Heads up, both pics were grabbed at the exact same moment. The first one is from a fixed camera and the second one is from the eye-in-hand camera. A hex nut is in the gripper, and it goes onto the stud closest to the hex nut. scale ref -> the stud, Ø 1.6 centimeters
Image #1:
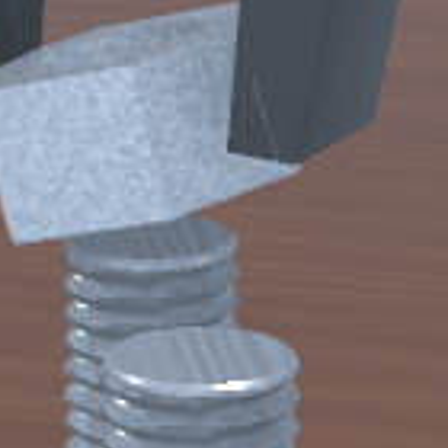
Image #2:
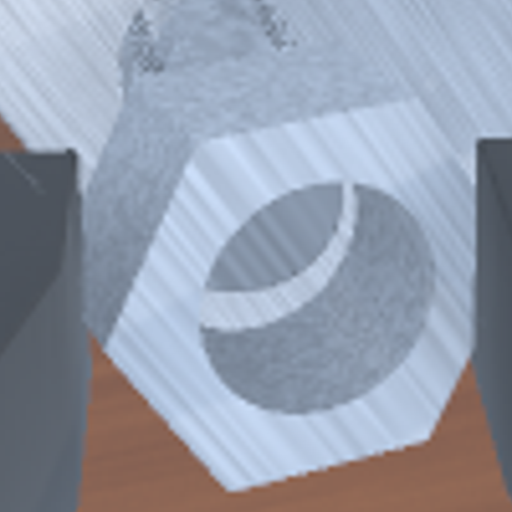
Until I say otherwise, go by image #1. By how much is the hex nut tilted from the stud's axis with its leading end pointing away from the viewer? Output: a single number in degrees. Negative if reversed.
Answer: -5

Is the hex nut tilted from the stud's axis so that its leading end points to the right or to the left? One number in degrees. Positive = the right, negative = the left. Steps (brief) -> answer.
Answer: Leading end at [149, 195]
10 mm back along its center line: [122, 85]
If it were straight, that would be at [148, 84]
The difference has a component of 25.8 px to the left
At about 11.46 px/mm, that's 25.8 / 11.46 = 2.3 mm
Its rear end leans asin(2.3 / 10) = 13° that way, so its leading end points to the right
Answer: 13

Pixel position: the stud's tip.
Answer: [149, 235]

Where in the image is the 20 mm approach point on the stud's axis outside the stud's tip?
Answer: [148, 12]

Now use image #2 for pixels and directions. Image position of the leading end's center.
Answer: [248, 224]

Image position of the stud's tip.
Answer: [242, 202]

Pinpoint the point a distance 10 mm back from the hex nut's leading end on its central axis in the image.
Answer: [300, 279]

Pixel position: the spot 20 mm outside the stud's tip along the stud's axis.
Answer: [274, 328]

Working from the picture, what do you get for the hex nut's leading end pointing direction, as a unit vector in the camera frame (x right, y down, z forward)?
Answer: [-0.35, -0.31, 0.88]

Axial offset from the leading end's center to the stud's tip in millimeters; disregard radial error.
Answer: 3.6 mm

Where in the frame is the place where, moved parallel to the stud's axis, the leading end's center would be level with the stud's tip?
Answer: [243, 203]

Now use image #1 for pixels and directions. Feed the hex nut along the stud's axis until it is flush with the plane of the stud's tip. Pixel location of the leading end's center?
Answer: [149, 235]

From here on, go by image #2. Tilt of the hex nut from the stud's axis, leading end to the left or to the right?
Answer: left

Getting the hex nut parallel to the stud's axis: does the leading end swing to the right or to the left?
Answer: right
